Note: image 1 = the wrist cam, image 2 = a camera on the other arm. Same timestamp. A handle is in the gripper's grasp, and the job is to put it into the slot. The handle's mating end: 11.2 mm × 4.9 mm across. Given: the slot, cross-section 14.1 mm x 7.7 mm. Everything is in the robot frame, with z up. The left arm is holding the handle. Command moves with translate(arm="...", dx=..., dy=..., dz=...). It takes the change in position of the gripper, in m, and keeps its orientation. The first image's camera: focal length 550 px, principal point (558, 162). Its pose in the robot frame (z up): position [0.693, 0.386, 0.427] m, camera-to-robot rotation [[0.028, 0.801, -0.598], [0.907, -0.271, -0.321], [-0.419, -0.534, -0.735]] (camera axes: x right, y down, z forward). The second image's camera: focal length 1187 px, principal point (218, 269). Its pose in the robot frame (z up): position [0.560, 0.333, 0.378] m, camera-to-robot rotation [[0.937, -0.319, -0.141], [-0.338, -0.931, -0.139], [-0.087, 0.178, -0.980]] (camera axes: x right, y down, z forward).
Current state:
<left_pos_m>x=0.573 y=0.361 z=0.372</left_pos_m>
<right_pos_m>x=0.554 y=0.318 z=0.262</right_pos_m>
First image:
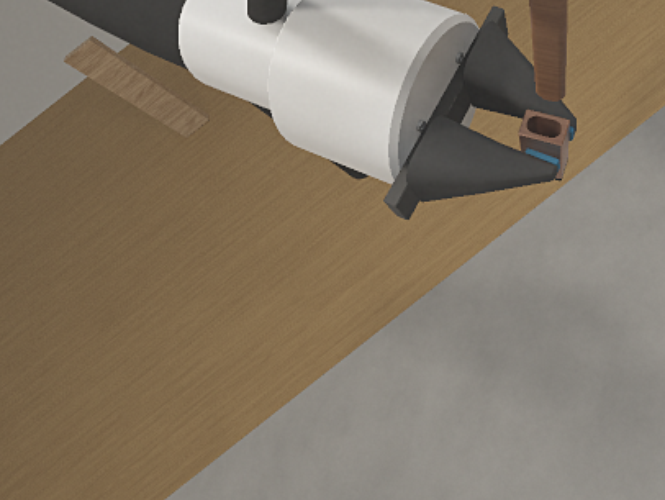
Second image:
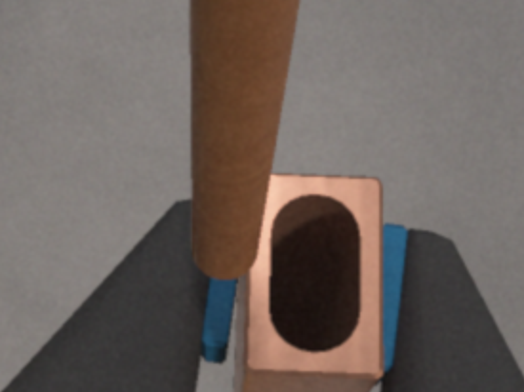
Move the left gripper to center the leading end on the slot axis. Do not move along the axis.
translate(arm="left", dx=0.007, dy=-0.003, dz=0.000)

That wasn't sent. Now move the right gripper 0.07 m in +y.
translate(arm="right", dx=0.000, dy=0.070, dz=0.000)
